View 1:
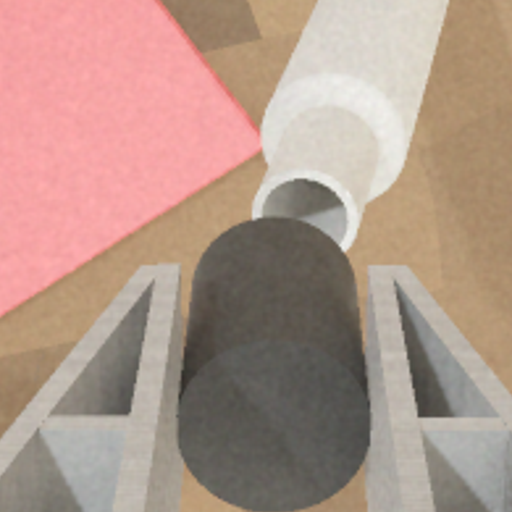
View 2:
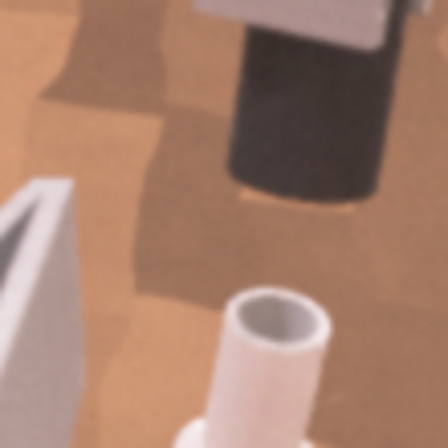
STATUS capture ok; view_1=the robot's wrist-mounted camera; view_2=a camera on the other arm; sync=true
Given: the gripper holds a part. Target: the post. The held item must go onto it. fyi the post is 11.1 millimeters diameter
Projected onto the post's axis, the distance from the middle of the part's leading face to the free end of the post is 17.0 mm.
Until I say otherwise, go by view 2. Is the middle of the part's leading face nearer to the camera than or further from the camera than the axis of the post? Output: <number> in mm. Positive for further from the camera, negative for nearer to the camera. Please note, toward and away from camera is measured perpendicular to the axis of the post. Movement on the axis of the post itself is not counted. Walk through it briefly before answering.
View 2: leading end at (301, 179), post at (278, 318)
View 1: leading end at (274, 292), post at (304, 218)
Let g be the gap along the axis, d the offset away from view 2's camera, and s the offset to the right in view 2
s ≈ -0.7 mm
In view 2 it looks 14.2 mm out along the axis: 0.83 g + 0.56 d = 14.2
In view 1 it looks -0.3 mm across the axis (right is positive): 0.85 d + 0.53 s = -0.3
Solving: g = 17.1 mm, d = 0.1 mm
Answer: 0.1
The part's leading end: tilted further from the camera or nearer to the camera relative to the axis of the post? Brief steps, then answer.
Leading end at (301, 179)
10 mm back along its center line: (316, 83)
If it were straight, that would be at (320, 91)
The difference has a component of 9.0 px further from the camera
At about 4.54 px/mm, that's 9.0 / 4.54 = 2.0 mm
Its tail end leans asin(2.0 / 10) = 12° that way, so its leading end points nearer to the camera
Answer: Nearer
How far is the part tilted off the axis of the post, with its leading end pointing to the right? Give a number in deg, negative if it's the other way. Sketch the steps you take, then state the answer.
Leading end at (301, 179)
10 mm back along its center line: (316, 83)
If it were straight, that would be at (320, 91)
The difference has a component of 5.6 px to the left
At about 10.18 px/mm, that's 5.6 / 10.18 = 0.6 mm
Its tail end leans asin(0.6 / 10) = 3° that way, so its leading end points to the right
Answer: 3
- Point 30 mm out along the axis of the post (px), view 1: (248, 371)
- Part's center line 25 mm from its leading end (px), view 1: (273, 416)
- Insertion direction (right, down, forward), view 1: [0.18, -0.50, 0.85]
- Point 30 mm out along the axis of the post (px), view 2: (333, 67)
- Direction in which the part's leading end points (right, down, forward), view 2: [-0.15, 0.93, 0.34]
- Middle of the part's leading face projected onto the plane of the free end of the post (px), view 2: (272, 316)
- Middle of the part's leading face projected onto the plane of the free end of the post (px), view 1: (303, 212)
